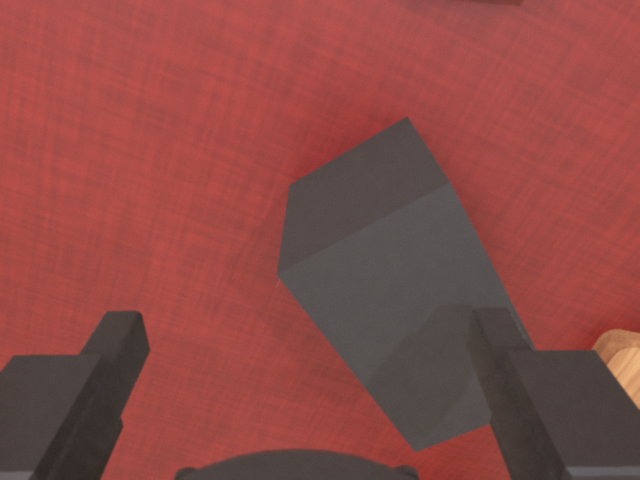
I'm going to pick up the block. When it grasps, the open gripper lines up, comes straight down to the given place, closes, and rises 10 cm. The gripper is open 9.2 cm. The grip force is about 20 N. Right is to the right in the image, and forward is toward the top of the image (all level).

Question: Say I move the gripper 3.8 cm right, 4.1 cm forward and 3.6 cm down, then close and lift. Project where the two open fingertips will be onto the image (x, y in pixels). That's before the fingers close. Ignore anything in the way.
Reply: (281, 153) and (575, 150)

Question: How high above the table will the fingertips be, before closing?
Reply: 4.9 cm

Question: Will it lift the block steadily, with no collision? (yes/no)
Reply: no

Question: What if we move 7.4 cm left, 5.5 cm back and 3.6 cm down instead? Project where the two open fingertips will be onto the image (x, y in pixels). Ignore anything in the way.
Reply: (18, 378) and (242, 376)

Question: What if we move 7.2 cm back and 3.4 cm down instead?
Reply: (202, 412) and (419, 410)
